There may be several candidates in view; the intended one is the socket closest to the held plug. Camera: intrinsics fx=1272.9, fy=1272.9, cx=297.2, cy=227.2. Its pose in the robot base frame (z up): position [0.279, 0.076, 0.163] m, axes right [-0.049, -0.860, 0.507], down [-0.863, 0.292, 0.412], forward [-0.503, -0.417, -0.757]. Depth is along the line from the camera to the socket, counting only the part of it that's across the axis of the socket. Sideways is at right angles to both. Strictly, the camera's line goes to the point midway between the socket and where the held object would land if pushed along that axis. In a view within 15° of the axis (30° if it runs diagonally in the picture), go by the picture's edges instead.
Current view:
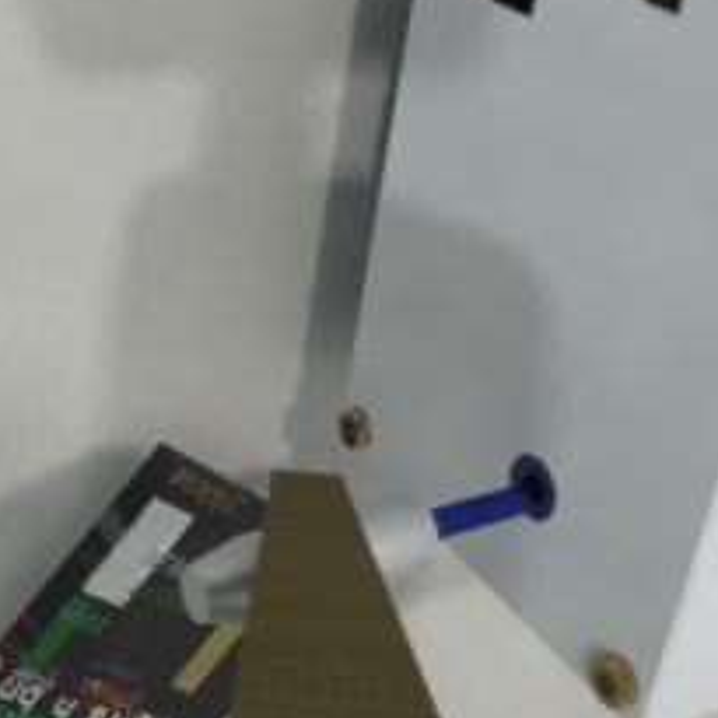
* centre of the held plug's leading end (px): (523,499)
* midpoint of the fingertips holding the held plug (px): (297,537)
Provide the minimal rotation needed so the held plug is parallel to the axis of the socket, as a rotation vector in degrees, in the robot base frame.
[-1, 0, 0]
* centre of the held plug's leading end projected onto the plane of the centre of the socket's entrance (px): (532,496)
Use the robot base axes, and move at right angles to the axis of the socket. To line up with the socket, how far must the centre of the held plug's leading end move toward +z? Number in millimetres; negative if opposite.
-0.3
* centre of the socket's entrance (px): (532,487)
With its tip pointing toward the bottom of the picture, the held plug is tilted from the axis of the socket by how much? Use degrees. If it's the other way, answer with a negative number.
0
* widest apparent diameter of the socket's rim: 37 px
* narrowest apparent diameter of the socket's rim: 22 px
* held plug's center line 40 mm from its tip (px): (259,575)
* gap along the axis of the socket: 1.6 mm
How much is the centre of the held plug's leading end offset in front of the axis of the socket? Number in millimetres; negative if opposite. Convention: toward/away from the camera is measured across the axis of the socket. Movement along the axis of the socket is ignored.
-0.6
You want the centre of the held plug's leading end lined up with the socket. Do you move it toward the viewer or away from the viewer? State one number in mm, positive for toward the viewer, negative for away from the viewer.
0.6
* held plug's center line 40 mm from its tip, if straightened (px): (257,574)
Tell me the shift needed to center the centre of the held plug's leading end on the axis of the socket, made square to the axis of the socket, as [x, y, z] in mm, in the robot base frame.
[1.2, -0.3, -0.3]
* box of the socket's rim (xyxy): [520, 469, 544, 505]
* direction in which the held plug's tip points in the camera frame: [0.84, -0.11, 0.53]
